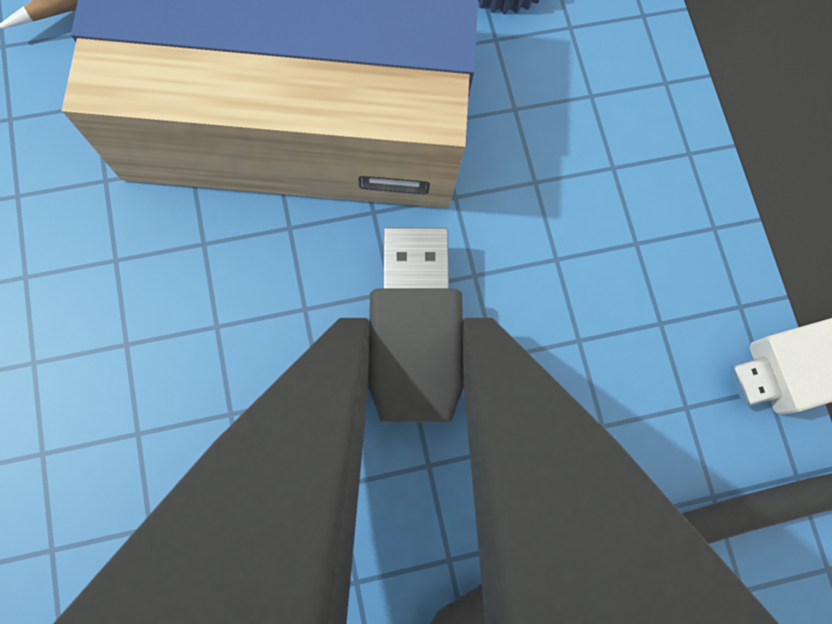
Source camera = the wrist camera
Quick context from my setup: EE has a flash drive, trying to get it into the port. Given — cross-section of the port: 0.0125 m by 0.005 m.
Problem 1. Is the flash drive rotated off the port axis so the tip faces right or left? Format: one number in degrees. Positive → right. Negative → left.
-4
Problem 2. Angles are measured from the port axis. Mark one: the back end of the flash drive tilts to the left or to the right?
right
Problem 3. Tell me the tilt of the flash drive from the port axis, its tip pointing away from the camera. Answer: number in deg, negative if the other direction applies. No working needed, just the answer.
-2
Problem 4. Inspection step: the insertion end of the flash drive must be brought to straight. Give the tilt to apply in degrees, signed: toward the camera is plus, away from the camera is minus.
-2°
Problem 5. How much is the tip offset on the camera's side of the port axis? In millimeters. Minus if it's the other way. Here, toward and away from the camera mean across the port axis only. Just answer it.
-2
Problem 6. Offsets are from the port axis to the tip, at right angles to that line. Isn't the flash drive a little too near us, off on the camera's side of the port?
No
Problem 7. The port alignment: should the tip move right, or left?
left
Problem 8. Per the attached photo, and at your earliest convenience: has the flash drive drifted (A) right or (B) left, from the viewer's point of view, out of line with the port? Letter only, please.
A
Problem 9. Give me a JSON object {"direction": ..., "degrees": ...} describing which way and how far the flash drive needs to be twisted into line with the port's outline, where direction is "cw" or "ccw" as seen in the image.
{"direction": "cw", "degrees": 3}
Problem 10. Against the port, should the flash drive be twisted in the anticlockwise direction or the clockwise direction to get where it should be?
clockwise
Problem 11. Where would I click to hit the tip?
[415, 231]
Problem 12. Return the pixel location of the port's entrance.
[394, 185]
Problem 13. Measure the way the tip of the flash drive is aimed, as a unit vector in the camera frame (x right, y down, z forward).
[0.00, -0.98, 0.20]
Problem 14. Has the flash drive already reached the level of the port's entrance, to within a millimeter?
no
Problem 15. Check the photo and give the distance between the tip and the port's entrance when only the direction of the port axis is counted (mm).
8 mm
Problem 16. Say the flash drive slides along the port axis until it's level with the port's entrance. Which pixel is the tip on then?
[418, 190]
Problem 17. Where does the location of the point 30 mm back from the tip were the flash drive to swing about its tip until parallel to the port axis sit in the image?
[404, 387]
